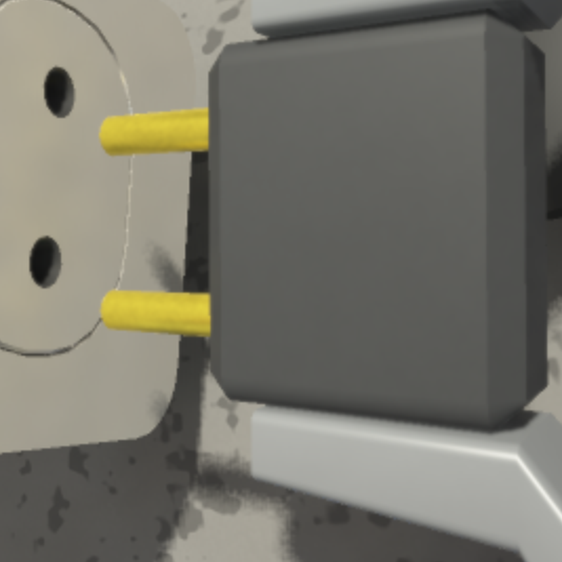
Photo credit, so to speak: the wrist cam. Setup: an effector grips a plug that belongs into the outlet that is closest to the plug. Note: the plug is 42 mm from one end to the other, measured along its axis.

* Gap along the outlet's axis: 5.2 mm
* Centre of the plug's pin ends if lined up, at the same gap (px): (91, 174)
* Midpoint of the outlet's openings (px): (52, 176)
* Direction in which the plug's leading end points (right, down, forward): [-0.81, 0.01, 0.58]
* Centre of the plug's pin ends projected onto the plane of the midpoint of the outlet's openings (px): (70, 223)
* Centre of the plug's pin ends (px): (108, 223)
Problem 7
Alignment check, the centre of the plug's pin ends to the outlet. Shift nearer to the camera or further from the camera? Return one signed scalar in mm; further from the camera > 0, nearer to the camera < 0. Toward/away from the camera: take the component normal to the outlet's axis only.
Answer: -3.1
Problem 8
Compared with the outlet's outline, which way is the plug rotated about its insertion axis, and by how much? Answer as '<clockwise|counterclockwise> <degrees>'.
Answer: counterclockwise 7.8
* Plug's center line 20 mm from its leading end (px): (279, 221)
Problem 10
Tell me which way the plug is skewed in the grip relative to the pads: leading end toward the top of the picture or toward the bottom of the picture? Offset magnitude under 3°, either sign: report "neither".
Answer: neither
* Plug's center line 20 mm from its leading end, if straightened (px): (279, 222)
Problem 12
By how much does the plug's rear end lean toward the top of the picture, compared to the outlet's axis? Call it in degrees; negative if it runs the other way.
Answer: 0.3
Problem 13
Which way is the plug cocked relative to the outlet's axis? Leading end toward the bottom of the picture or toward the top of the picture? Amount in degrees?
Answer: 0.3° down
